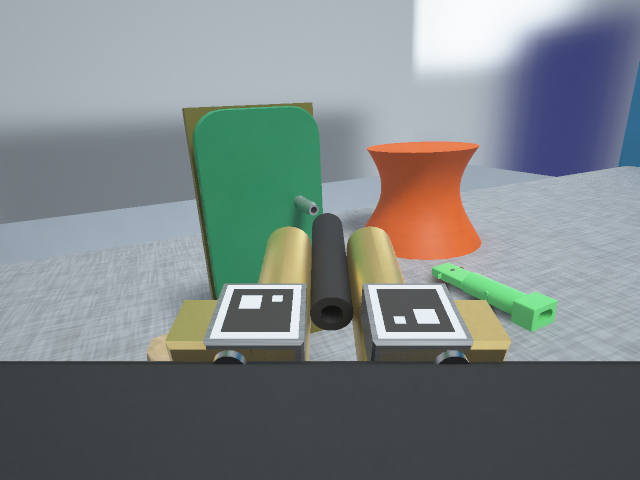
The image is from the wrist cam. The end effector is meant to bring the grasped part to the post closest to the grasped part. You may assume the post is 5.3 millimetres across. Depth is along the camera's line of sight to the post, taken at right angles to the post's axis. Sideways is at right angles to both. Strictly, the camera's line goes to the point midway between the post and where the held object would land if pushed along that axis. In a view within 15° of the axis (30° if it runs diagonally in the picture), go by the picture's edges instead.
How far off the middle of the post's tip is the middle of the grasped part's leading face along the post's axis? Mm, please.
13 mm

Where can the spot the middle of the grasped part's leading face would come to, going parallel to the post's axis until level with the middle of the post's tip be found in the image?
[313, 217]

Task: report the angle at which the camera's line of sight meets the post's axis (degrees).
26°

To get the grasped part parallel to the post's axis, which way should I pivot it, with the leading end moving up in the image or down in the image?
Down

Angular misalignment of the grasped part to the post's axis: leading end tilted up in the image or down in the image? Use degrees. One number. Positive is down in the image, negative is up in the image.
-22

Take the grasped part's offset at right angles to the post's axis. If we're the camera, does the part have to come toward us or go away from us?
toward us

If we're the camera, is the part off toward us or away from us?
away from us

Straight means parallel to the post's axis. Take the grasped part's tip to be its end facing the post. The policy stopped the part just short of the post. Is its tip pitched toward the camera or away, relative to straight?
Its tip is pitched away from the camera.

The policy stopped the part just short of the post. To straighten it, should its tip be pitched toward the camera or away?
Its tip should be pitched toward the camera.

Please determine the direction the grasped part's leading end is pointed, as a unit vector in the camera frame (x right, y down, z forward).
[0.00, -0.48, 0.88]

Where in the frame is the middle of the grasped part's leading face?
[327, 226]

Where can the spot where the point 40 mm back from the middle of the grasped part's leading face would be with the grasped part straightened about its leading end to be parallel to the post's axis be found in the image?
[389, 265]
